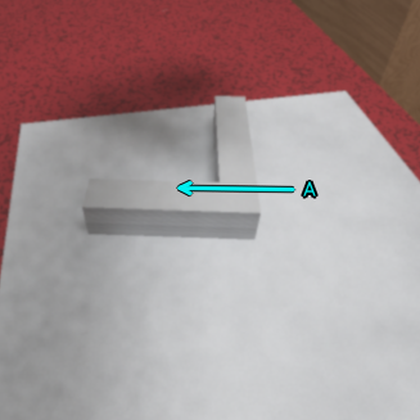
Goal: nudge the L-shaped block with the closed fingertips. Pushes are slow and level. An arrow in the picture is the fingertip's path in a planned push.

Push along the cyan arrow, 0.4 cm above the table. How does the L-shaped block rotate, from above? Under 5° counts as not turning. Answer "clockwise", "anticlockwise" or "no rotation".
no rotation
